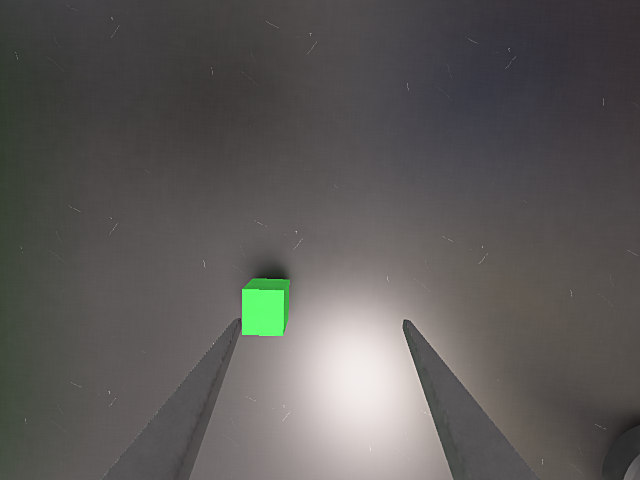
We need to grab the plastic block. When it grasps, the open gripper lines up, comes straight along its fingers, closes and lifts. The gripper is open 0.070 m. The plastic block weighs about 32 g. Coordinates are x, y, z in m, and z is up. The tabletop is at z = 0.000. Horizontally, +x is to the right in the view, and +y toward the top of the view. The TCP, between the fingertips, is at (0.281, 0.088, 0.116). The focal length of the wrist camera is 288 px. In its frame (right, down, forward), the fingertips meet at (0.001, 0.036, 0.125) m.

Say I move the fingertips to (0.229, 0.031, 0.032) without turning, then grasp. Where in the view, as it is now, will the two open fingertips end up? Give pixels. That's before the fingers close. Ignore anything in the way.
(205, 353) and (298, 353)

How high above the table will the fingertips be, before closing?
0.032 m

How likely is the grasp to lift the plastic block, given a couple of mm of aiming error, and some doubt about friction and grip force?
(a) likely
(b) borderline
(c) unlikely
c

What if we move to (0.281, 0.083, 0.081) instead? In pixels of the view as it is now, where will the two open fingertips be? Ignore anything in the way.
(259, 306) and (385, 307)

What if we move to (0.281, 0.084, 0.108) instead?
(246, 324) and (397, 325)

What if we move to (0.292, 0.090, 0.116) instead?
(266, 316) and (428, 318)

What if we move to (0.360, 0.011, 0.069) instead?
(391, 413) and (505, 414)
